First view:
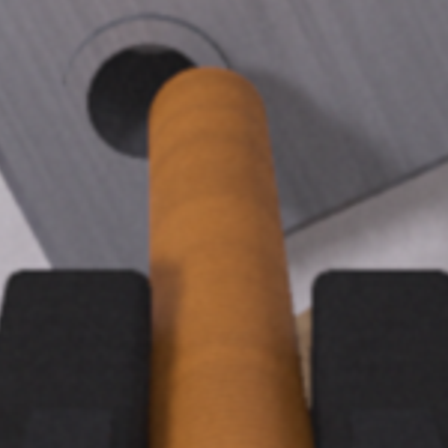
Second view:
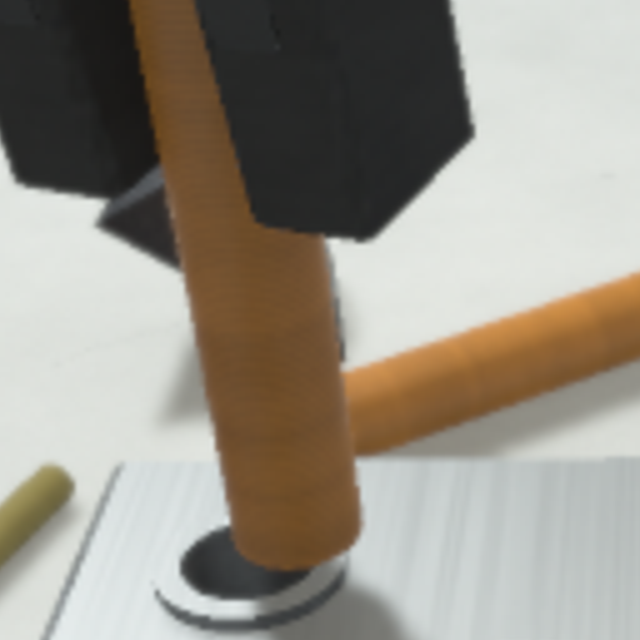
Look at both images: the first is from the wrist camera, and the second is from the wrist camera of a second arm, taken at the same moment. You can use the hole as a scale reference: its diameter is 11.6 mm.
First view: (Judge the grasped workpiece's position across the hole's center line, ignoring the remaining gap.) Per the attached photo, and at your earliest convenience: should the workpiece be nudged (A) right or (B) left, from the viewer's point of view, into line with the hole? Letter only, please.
B
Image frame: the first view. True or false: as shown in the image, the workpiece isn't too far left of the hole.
True
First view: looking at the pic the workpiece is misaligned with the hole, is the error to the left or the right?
to the right
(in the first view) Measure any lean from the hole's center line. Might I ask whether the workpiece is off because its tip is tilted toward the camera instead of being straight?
Yes
